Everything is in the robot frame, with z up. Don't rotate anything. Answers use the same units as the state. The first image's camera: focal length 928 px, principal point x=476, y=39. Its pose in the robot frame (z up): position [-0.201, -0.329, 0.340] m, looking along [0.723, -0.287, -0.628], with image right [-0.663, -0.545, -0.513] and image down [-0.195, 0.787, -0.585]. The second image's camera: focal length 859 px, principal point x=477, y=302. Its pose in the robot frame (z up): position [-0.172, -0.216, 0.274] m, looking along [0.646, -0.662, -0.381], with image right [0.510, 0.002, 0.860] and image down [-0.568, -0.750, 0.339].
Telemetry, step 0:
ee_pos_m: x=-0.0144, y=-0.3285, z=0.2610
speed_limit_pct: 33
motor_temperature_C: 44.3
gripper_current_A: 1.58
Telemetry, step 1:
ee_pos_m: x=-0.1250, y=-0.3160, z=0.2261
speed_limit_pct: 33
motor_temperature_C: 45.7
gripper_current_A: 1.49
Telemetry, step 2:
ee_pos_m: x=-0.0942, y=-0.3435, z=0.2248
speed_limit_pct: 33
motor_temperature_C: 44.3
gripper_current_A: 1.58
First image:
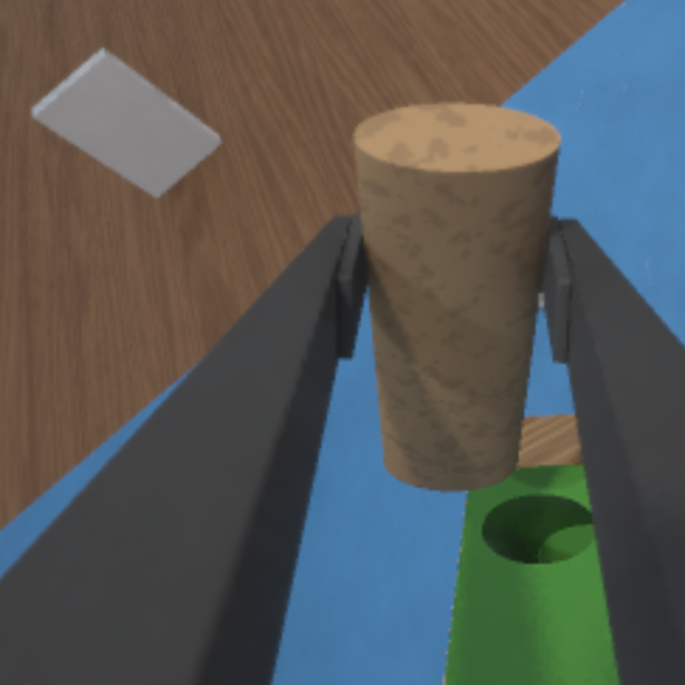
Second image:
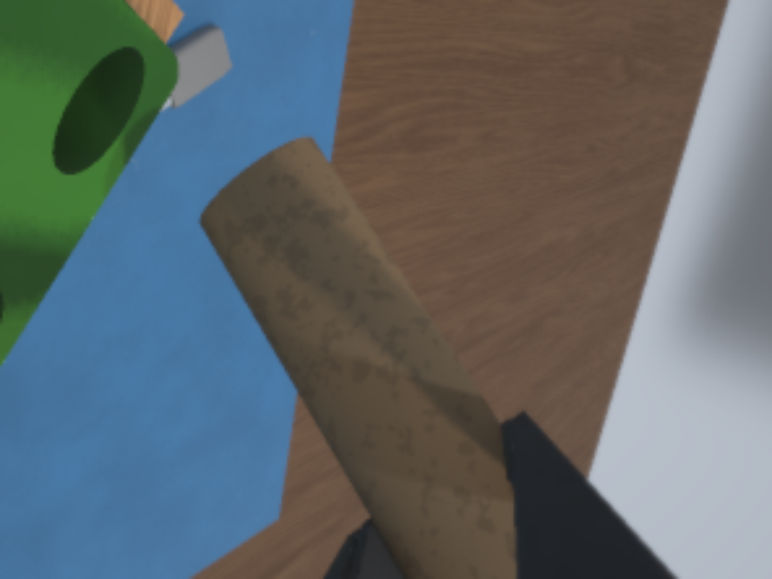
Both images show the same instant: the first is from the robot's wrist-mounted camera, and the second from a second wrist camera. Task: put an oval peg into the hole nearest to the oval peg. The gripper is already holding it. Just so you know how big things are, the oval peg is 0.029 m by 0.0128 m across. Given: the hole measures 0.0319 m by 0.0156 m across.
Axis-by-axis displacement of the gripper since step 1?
x=0.0308, y=-0.0275, z=-0.0013

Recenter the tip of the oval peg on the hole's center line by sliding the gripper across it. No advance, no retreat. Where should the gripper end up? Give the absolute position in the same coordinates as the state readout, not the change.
x=-0.0942, y=-0.3398, z=0.2248
